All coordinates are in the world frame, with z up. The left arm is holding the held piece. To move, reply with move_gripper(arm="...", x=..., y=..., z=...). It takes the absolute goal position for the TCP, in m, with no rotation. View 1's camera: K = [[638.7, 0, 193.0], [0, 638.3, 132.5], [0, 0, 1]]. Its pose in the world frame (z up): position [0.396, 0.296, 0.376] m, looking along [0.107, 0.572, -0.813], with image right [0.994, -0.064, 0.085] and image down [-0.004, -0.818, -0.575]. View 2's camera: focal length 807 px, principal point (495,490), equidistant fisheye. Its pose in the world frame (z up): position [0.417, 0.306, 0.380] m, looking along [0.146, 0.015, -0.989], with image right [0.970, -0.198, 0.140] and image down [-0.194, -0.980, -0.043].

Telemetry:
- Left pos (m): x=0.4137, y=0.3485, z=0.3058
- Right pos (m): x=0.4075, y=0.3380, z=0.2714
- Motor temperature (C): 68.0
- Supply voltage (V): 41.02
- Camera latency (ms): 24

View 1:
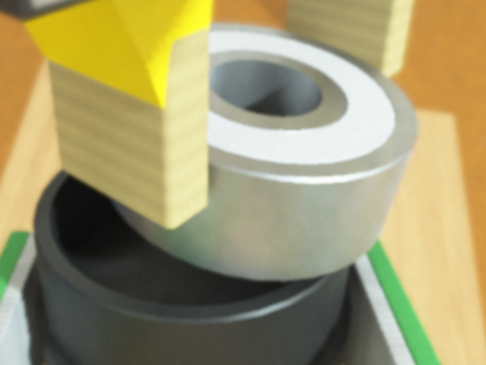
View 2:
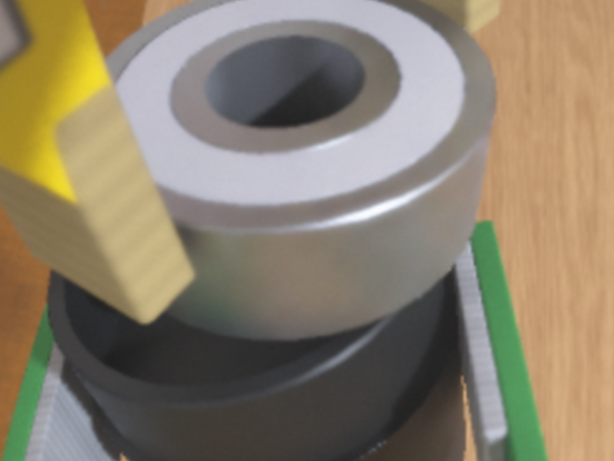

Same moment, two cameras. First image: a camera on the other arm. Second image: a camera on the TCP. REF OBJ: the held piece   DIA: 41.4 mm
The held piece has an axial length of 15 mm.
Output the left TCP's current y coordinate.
0.3485 m
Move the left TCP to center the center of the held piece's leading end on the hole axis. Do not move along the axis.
move_gripper(arm="left", x=0.4059, y=0.3471, z=0.3060)
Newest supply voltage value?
41.02 V
